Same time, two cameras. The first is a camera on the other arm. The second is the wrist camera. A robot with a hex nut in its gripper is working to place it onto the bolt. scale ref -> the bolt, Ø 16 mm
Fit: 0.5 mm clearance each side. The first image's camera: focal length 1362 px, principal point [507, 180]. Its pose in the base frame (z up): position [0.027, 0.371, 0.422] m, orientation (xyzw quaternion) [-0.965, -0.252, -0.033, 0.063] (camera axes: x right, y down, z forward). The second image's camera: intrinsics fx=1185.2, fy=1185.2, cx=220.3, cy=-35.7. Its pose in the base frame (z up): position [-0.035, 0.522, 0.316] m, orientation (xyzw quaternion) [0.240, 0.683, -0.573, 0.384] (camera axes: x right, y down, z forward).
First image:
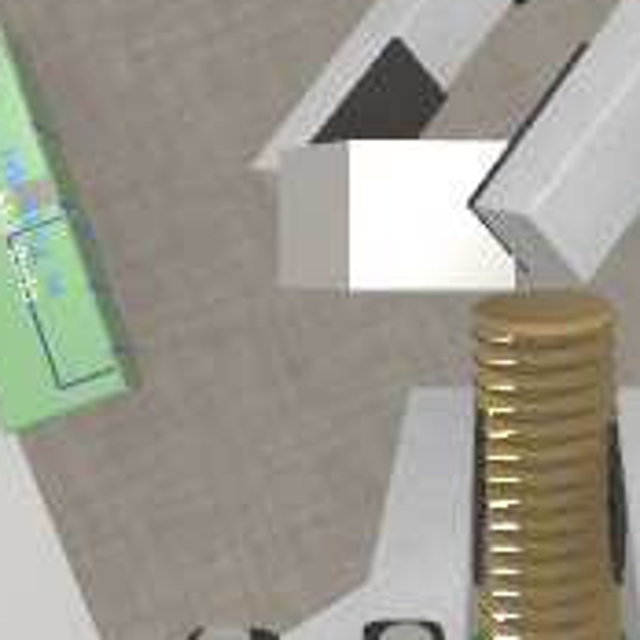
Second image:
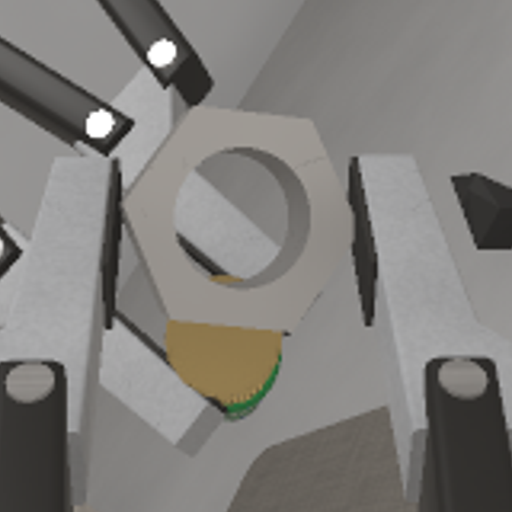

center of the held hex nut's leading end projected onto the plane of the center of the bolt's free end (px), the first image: [431, 332]
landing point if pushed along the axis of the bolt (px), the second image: [226, 222]

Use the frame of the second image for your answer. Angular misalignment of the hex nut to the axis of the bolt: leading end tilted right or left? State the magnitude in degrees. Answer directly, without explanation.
9° left

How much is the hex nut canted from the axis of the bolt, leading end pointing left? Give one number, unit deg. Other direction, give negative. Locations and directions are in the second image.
9
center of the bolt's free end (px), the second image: [223, 334]
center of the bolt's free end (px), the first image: [543, 305]
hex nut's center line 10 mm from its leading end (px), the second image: [238, 217]

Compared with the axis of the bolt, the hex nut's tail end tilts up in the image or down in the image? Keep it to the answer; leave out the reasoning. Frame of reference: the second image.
down

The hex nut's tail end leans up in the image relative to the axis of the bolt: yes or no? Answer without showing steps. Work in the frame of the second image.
no

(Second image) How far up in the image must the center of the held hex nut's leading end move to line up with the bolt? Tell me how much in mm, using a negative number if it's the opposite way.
-14.6

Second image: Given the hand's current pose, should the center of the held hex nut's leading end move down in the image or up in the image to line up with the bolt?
down
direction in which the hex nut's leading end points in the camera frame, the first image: [-0.01, 1.00, -0.05]
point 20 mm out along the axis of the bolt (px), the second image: [222, 320]
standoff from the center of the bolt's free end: 4.5 mm
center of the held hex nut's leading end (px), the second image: [226, 216]
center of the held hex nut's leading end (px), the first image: [429, 288]

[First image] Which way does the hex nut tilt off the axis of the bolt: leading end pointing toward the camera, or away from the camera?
toward

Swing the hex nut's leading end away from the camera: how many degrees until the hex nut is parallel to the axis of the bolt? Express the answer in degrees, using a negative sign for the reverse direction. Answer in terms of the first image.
13
